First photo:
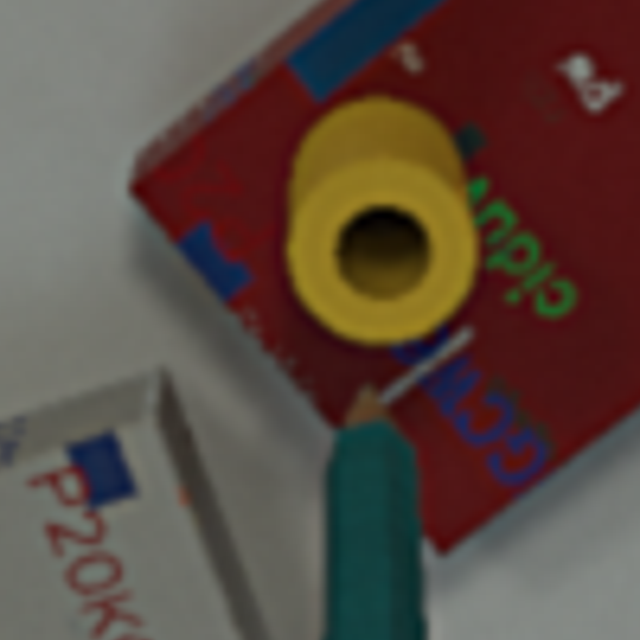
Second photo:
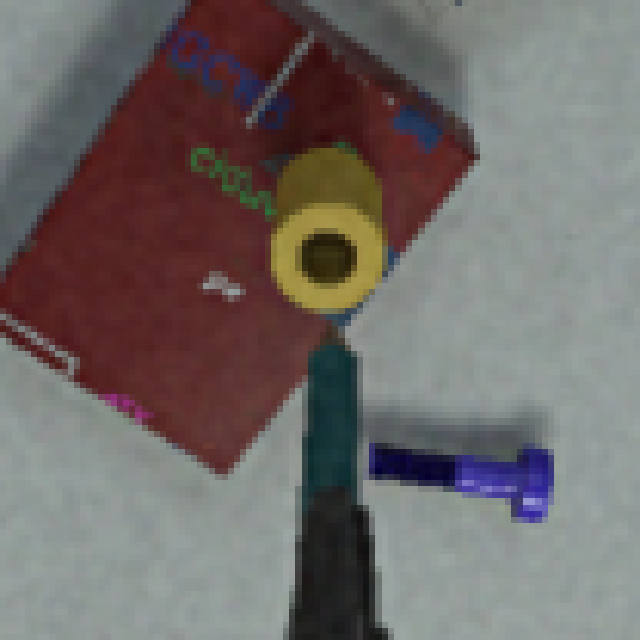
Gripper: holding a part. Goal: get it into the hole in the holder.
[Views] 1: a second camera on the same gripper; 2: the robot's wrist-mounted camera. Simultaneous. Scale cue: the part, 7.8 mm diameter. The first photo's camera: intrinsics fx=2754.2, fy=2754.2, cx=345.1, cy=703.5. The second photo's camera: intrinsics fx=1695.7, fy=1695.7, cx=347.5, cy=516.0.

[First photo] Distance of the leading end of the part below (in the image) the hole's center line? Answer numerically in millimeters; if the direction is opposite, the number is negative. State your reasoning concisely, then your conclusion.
Leading end at (368, 389), hole at (383, 252)
Gap along the axis ≈ 36.1 mm
Pushed straight in, it lands at (363, 284)
Its miss has a component of 31.1 px toward the bottom of the picture
Scale that way ≈ 9.81 px/mm
Offset = 31.1 / 9.81 = 3.2 mm
Final answer: 3.2
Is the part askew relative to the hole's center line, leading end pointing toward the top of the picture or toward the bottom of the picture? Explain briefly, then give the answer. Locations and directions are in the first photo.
Leading end at (368, 389)
50 mm back along its center line: (374, 624)
If it were straight, that would be at (379, 593)
The difference has a component of 31.6 px toward the bottom of the picture
At about 13.0 px/mm, that's 31.6 / 13.0 = 2.4 mm
Its back end leans asin(2.4 / 50) = 3° that way, so its leading end points toward the top of the picture
Final answer: up
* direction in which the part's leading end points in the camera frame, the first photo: [0.00, -0.44, 0.90]
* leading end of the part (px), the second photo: (333, 323)
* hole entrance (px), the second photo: (327, 258)
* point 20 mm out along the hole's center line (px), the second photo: (326, 304)
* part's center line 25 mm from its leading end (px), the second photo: (332, 388)
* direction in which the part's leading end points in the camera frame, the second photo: [0.00, -0.44, 0.90]
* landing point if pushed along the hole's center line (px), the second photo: (334, 237)
